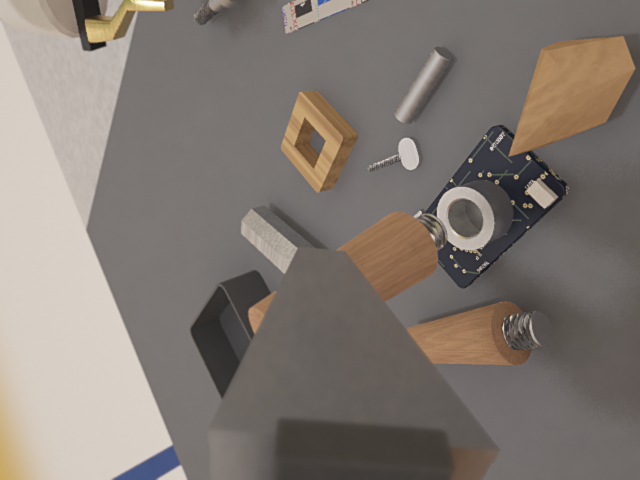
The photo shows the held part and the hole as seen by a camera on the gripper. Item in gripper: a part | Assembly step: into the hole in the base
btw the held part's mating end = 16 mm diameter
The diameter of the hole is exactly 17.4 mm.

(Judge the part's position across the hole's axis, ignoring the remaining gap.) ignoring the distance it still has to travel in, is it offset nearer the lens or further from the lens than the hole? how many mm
nearer the lens, 2.9 mm
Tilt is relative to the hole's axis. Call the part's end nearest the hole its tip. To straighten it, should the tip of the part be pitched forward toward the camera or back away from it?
The tip should be pitched back away from the camera.
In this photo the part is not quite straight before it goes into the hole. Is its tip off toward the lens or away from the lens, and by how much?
Toward the lens, 7.0°
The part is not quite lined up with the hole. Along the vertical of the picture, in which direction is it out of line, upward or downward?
Upward
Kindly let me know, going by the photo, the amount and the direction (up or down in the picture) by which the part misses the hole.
Up, 0.7 mm
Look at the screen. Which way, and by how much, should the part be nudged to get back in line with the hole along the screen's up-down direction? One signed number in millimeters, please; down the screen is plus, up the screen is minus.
+0.7 mm
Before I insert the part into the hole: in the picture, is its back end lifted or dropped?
Dropped
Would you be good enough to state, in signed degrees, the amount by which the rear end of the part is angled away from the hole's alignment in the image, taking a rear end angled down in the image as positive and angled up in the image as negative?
+6.7°
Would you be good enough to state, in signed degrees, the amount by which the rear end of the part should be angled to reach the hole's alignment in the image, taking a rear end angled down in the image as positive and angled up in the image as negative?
-6.7°
